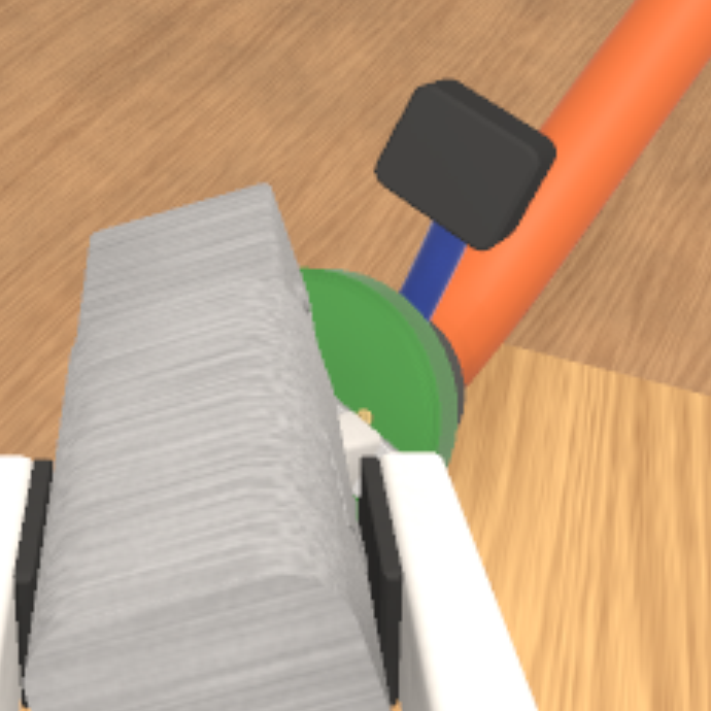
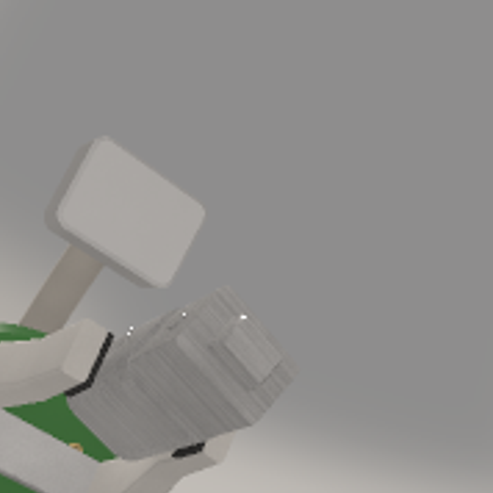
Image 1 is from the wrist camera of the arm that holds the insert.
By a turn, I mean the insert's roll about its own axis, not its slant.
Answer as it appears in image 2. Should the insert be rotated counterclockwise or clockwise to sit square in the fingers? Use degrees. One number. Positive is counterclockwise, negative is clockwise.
17
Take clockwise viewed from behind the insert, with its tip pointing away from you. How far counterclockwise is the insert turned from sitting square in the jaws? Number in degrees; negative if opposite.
17
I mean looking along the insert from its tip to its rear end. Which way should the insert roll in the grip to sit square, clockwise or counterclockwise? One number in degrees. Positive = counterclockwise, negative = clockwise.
17
